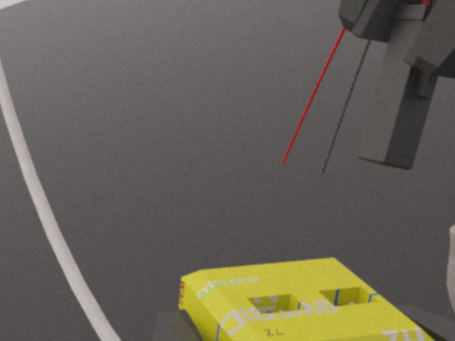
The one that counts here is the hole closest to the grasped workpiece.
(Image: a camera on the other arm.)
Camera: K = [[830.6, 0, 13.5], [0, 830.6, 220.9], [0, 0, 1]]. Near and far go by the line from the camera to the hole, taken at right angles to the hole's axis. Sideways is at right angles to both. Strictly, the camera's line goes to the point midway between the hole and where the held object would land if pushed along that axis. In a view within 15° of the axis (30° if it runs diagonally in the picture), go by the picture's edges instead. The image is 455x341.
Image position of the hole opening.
[348, 296]
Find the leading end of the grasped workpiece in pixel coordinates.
[383, 164]
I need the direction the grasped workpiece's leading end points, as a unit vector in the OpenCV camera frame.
[-0.22, 0.97, 0.12]
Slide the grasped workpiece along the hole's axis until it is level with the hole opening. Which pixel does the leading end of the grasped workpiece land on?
[356, 306]
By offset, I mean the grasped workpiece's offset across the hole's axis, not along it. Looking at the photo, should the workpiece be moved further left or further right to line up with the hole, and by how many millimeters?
Further left, 1.5 mm
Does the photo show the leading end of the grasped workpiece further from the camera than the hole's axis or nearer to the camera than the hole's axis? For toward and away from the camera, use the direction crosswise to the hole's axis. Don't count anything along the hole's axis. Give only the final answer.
nearer
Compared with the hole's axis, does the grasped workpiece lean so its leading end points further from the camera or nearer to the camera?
nearer
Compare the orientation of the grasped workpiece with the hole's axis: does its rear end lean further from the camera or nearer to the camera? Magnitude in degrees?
further, 20°
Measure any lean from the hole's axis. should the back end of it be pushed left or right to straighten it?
left
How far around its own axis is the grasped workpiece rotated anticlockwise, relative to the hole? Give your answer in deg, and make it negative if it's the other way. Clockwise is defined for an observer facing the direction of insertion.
19
